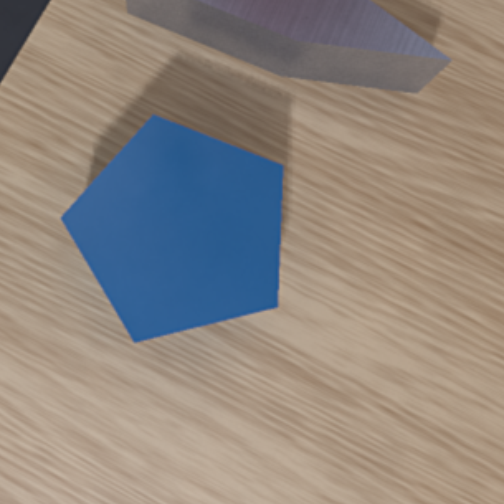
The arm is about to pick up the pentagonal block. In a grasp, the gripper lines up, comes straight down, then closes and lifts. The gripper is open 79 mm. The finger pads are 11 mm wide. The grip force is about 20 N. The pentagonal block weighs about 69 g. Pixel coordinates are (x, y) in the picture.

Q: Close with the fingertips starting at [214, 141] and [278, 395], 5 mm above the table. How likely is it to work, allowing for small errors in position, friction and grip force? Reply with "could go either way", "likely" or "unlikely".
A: could go either way
